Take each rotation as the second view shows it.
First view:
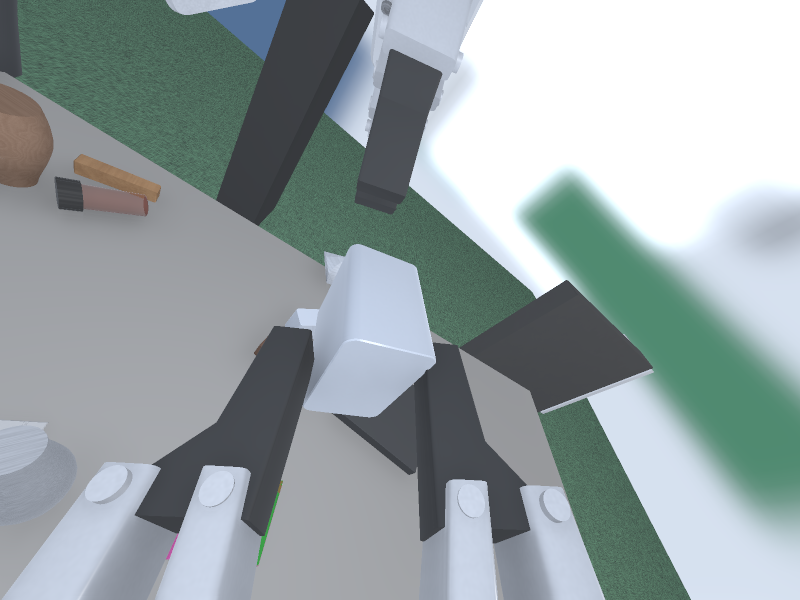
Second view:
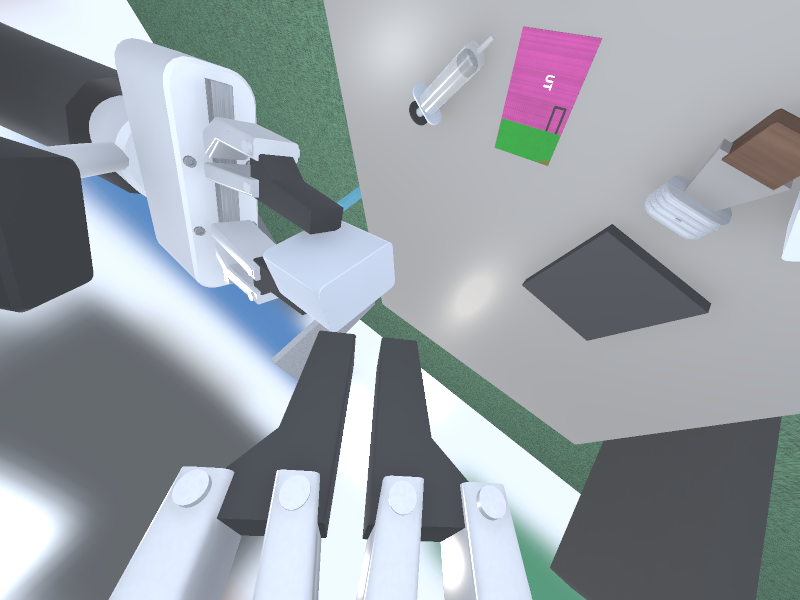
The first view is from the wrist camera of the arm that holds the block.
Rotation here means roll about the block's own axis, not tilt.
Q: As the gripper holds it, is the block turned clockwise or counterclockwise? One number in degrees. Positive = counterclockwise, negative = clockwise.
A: 20

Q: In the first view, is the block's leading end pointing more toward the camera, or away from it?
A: Away

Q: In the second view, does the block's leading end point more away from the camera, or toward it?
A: Toward
